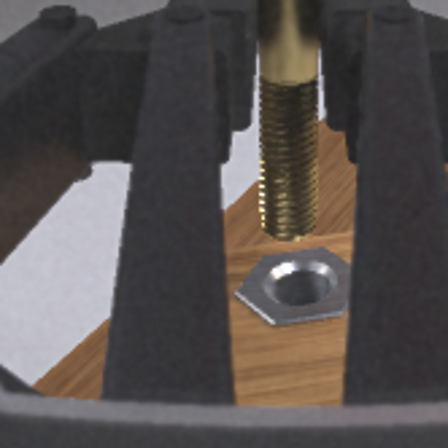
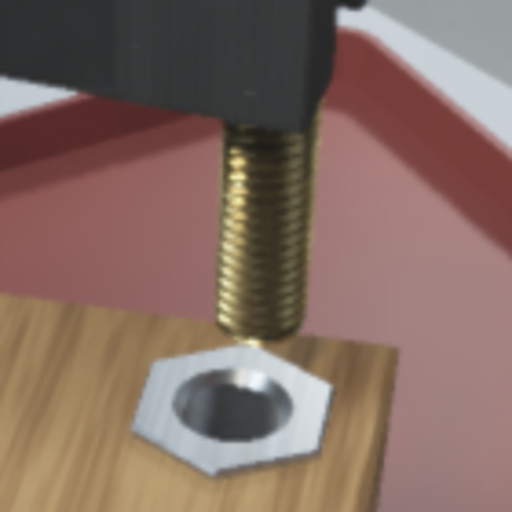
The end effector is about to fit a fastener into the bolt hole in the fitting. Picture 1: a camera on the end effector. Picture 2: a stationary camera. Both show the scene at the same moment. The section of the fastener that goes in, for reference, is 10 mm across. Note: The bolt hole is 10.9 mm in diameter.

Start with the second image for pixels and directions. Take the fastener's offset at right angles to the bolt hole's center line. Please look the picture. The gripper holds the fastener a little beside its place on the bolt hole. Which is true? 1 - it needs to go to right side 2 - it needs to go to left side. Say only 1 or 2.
2
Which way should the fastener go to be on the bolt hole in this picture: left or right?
left
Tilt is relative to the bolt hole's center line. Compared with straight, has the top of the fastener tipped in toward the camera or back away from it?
It has tipped 5 degrees in toward the camera.
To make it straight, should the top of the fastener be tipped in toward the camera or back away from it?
It should be tipped 5 degrees back away from the camera.
